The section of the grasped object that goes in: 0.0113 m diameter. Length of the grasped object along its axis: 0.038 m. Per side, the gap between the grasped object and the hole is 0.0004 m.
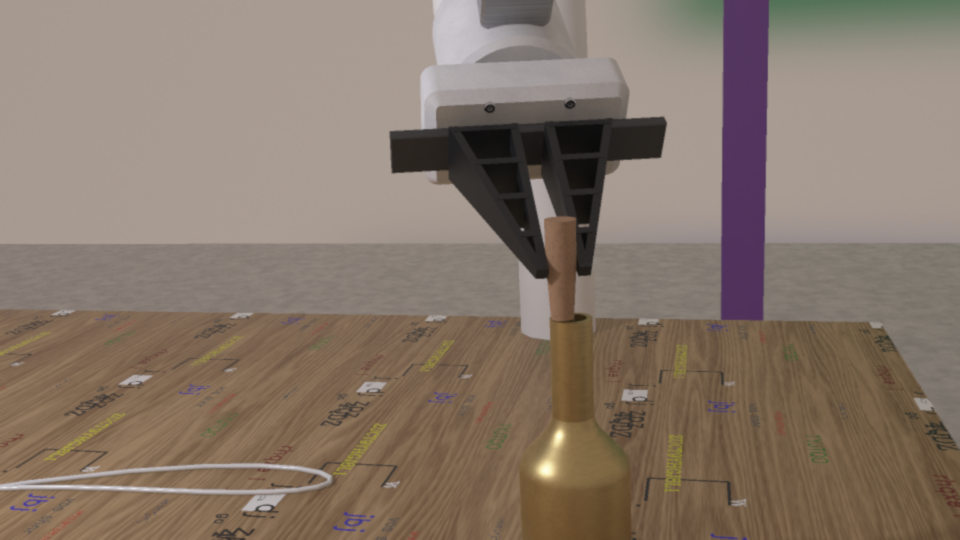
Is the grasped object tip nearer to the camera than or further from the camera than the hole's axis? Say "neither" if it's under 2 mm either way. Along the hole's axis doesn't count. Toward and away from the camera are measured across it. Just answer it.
neither

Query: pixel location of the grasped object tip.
(562, 317)

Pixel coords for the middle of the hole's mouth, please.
(571, 317)

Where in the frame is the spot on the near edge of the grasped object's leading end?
(562, 321)

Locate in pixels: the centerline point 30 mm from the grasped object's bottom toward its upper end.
(560, 239)

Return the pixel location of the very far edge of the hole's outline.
(570, 313)

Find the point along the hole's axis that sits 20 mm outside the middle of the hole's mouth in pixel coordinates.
(569, 266)

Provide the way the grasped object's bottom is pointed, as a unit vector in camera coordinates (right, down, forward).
[0.04, 0.98, 0.22]

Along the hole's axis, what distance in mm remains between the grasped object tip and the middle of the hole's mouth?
0.1 mm

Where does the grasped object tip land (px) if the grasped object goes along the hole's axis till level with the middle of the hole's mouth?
(562, 318)
